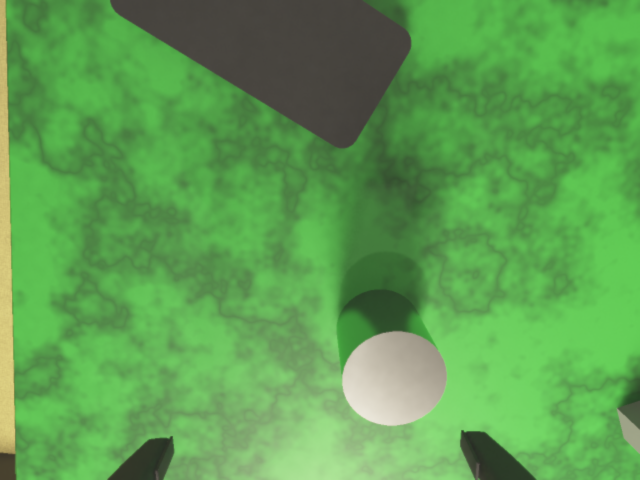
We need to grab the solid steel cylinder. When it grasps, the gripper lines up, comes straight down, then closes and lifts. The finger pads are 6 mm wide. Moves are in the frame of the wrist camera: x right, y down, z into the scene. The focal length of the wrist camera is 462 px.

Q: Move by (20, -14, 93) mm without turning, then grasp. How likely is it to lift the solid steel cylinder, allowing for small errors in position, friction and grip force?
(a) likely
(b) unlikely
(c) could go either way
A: c

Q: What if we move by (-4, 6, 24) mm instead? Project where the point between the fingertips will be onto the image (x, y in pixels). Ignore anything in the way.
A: (307, 430)

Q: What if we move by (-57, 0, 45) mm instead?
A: (185, 395)

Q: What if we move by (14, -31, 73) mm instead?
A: (346, 312)
